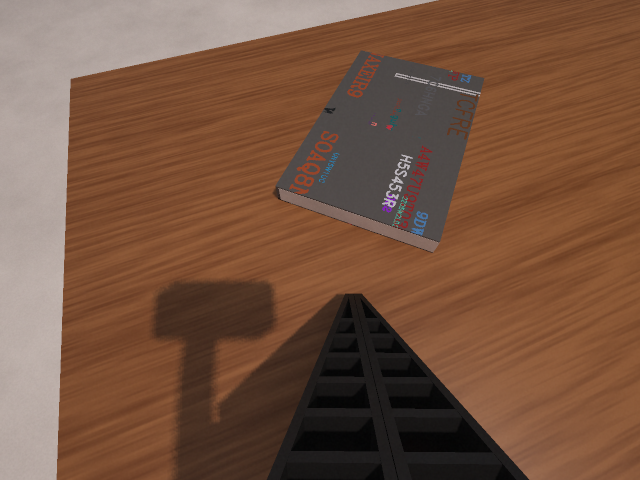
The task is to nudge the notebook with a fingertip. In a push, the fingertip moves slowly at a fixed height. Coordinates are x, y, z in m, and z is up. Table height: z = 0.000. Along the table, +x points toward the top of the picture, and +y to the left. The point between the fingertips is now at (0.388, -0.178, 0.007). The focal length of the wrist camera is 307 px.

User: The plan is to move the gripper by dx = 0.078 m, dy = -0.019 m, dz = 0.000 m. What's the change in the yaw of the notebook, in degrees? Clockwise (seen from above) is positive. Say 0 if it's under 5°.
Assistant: 0
